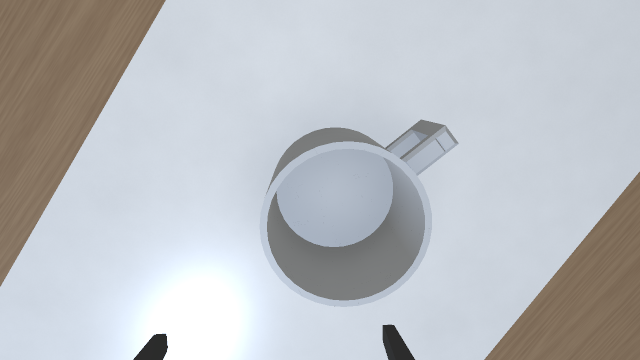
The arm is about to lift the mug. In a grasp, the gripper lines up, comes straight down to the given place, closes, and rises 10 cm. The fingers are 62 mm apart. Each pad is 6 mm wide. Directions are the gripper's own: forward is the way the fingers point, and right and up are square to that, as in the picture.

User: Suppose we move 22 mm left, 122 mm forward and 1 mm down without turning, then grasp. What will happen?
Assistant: It's held firmly, and lifts cleanly.

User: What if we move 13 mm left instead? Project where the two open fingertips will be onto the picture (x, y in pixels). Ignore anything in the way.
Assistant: (120, 342) and (337, 333)

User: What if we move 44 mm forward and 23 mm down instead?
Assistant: (207, 327) and (361, 320)

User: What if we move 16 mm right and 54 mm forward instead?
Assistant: (247, 262) and (395, 257)

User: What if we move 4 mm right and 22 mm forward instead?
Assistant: (199, 301) and (381, 295)

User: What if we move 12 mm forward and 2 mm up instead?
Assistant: (179, 312) and (375, 304)

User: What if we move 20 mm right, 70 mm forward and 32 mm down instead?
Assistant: (264, 314) and (396, 309)
